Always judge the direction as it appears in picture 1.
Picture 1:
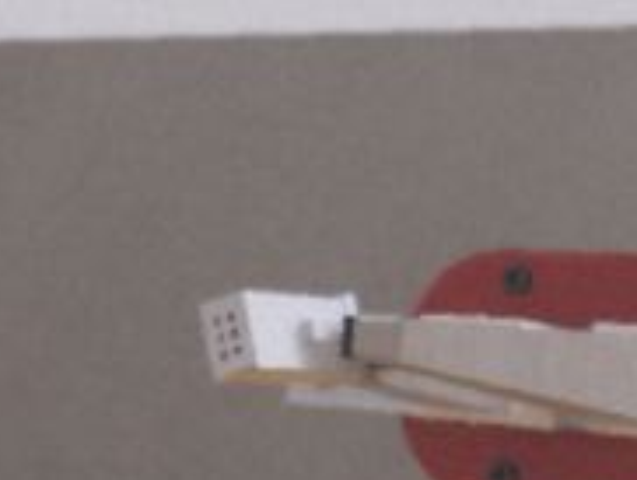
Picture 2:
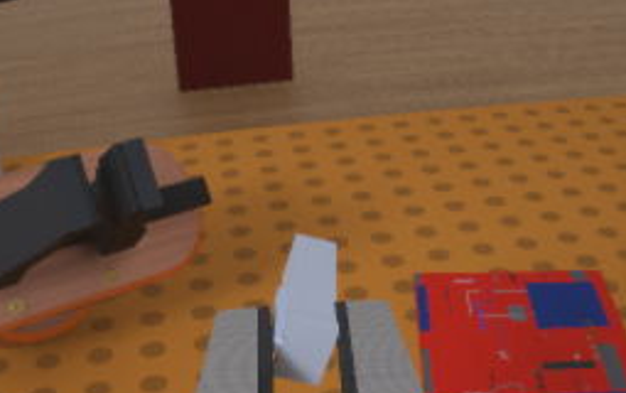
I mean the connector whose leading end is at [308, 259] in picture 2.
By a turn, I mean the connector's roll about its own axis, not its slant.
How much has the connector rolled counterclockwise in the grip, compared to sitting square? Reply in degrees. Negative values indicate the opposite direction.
17.9

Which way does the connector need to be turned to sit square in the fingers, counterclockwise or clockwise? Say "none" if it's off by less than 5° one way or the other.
Clockwise
